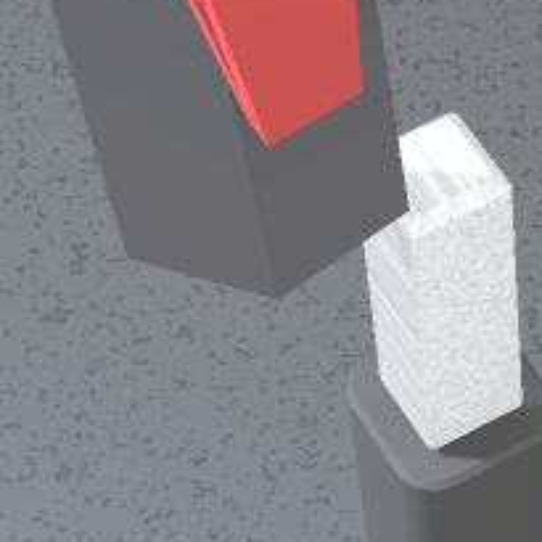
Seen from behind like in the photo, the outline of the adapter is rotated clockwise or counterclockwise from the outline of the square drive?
clockwise
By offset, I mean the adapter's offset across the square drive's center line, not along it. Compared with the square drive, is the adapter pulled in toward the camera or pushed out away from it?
Pulled in
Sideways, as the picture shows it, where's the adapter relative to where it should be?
Too far left
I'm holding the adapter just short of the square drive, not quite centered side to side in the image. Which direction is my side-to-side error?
Leftward.
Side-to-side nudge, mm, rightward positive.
13 mm
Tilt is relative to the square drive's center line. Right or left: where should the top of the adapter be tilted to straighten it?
right
